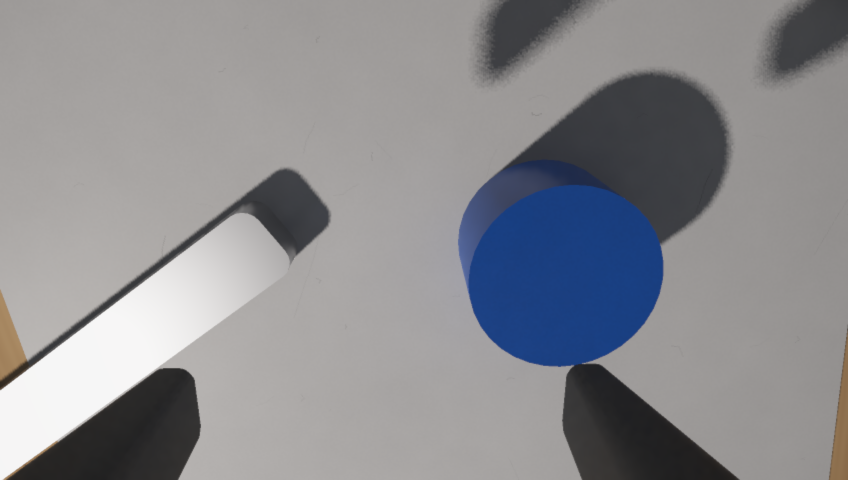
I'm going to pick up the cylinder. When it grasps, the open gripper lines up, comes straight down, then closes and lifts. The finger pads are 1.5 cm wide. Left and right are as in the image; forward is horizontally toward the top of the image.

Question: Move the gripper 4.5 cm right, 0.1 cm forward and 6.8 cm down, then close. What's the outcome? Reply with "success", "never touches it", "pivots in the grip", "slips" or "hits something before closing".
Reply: success

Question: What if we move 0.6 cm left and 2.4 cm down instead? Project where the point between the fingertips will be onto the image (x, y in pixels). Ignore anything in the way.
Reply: (360, 336)

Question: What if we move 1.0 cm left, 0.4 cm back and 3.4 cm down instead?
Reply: (345, 333)

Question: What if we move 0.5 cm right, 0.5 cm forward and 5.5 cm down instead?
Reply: (407, 261)

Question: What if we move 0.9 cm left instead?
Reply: (330, 401)

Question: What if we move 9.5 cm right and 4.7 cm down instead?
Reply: (761, 288)

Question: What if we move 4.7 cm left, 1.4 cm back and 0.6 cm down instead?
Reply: (137, 450)

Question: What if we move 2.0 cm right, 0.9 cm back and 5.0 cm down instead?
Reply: (468, 318)
